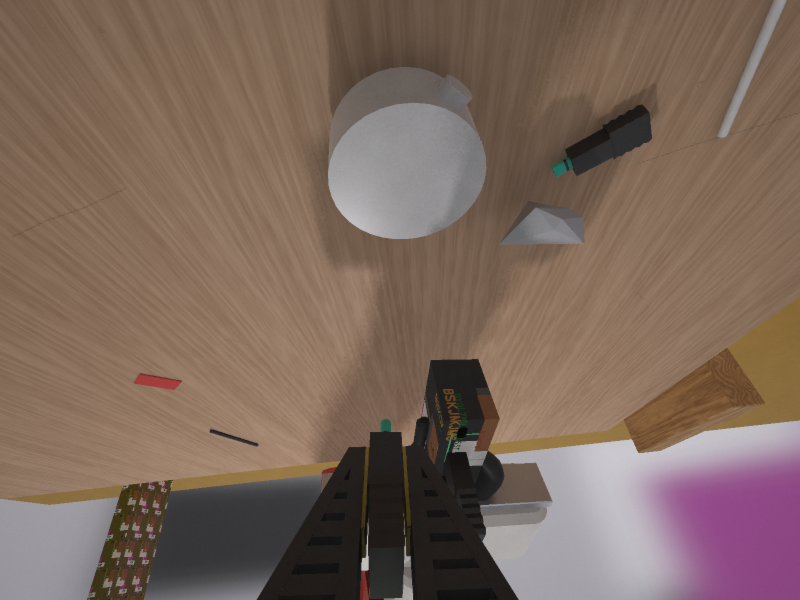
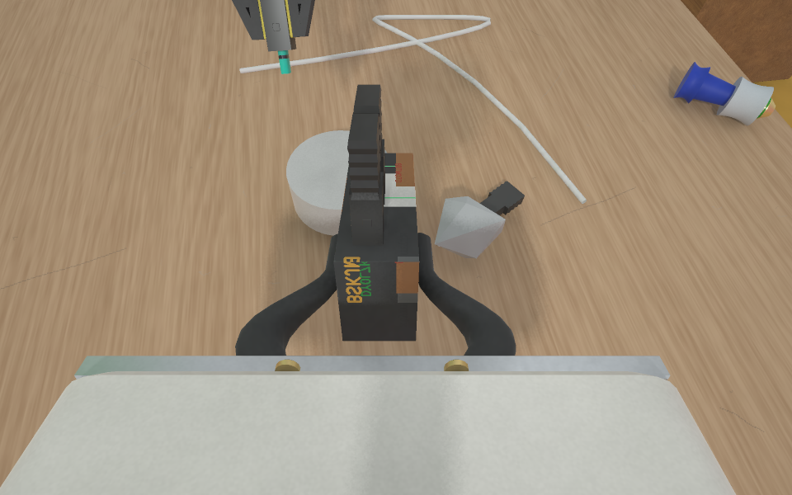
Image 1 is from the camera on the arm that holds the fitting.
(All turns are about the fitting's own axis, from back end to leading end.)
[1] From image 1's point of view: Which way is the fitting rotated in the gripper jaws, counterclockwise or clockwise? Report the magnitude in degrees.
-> 0°
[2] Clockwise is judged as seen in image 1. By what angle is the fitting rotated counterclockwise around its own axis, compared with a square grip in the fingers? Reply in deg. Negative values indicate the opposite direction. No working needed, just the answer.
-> 0
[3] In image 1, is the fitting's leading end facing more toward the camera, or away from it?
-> Away
